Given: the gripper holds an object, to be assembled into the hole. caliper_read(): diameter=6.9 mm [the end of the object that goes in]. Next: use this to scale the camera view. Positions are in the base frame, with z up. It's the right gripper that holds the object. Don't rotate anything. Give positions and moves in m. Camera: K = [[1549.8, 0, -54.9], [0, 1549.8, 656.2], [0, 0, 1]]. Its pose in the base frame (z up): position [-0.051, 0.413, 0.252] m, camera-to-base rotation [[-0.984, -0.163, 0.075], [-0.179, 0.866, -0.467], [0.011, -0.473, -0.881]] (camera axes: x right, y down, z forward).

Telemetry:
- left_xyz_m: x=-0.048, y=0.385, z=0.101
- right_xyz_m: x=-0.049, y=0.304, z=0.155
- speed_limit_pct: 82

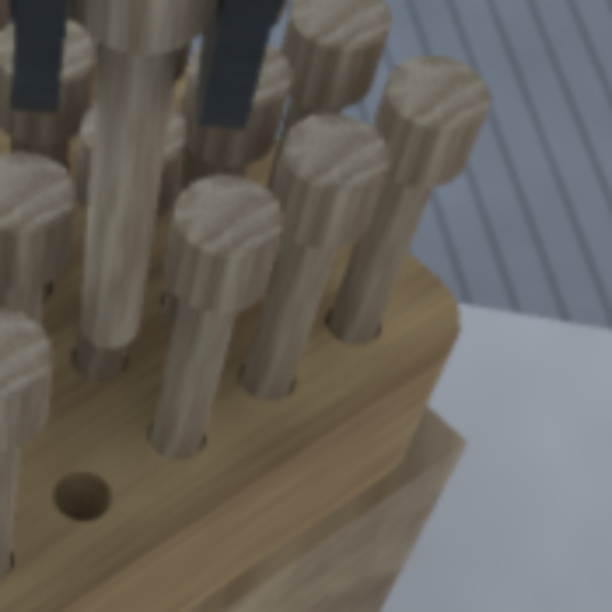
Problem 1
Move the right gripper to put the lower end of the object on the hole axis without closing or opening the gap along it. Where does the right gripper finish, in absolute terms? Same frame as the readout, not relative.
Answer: x=-0.049, y=0.310, z=0.155
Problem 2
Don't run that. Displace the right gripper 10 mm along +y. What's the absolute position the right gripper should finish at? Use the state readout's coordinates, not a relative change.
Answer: x=-0.049, y=0.314, z=0.155
